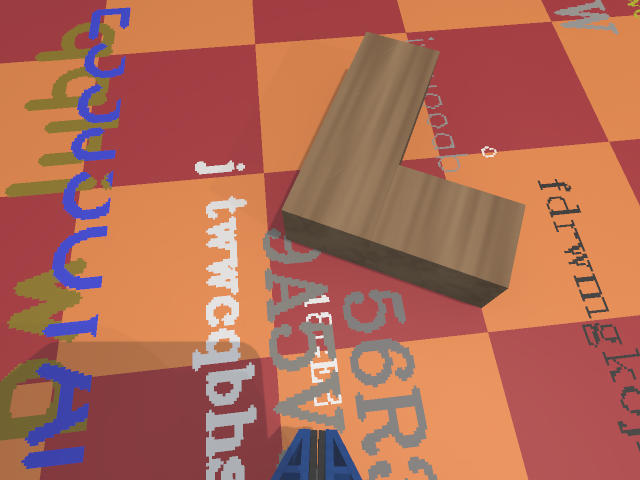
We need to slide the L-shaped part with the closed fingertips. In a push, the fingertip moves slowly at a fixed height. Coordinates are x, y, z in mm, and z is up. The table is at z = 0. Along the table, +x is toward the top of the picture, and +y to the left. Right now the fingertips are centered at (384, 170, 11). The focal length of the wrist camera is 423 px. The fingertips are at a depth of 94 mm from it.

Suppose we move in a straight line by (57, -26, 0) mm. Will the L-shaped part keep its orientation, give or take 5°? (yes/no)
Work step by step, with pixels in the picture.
The push goes from (317, 459) to (410, 228).
In the picture, it goes mostly up.
The center of mass is at (388, 171). Projected to the push's height, it's at (389, 167).
The push's line passes right of the center of mass.
Pushing up, right of the center of mass, turns it counterclockwise.
Answer: no
